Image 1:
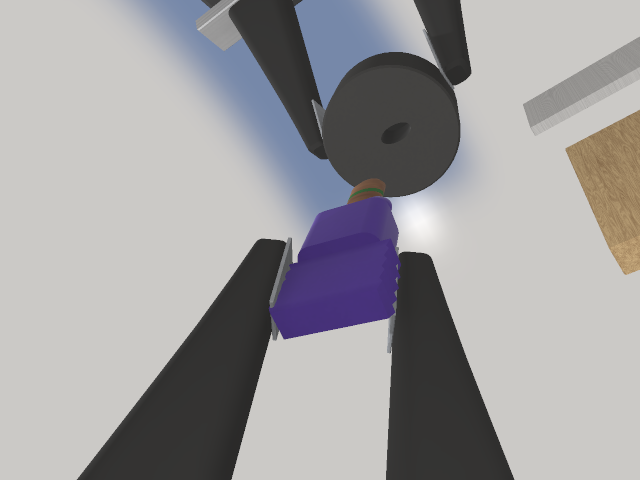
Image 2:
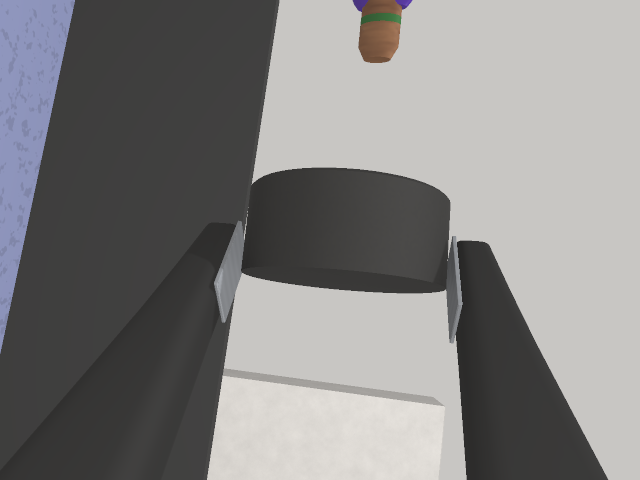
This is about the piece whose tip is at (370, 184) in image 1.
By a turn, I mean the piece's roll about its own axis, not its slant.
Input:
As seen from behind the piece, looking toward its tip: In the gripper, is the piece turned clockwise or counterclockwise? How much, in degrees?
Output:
24.2° counterclockwise

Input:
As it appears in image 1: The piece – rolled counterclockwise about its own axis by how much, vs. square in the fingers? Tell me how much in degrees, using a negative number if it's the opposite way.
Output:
24.2

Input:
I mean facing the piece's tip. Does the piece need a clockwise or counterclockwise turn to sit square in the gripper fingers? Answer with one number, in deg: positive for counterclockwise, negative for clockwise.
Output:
24.2

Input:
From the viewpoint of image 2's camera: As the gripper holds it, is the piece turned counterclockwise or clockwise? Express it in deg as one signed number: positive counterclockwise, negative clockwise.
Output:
-24.2
